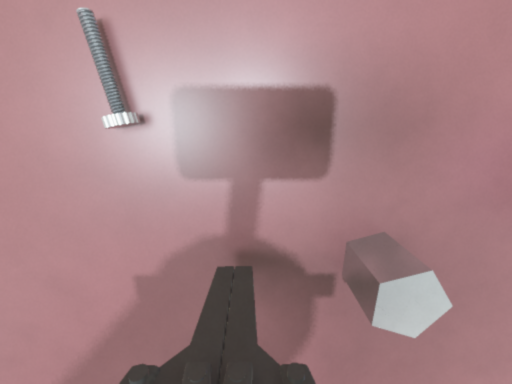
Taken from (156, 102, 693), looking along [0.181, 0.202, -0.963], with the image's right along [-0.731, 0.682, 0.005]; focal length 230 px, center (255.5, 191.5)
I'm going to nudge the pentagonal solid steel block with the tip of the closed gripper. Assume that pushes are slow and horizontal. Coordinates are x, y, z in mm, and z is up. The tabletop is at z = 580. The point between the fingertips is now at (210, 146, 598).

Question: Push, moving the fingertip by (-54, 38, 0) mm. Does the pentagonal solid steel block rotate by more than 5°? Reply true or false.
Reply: true

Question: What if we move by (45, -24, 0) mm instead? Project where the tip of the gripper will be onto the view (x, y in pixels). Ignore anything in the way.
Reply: (135, 300)
